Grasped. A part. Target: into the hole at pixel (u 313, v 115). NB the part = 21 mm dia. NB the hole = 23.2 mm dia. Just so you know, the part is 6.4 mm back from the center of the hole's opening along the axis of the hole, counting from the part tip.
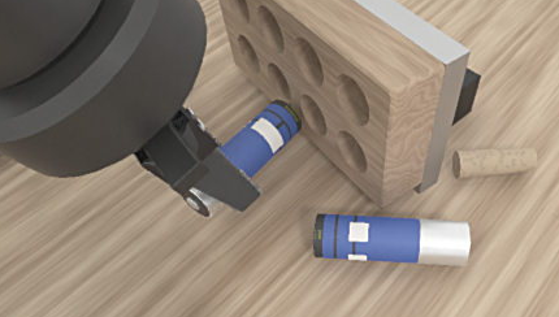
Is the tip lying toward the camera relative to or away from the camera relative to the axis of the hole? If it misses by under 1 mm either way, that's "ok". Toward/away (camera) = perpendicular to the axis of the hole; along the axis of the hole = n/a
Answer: Away
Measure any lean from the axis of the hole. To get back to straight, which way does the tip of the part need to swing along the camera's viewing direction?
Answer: Toward the camera
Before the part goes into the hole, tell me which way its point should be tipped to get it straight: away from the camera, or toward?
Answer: Toward
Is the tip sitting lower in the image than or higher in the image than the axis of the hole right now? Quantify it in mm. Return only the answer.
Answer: Higher, 6.4 mm
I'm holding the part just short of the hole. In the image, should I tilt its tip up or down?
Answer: Down
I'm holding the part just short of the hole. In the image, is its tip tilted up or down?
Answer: Up
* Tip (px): [286, 115]
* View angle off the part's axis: 59 deg
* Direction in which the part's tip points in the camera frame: [0.57, -0.69, 0.45]
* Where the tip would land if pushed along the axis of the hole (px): [296, 110]
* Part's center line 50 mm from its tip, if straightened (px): [204, 159]
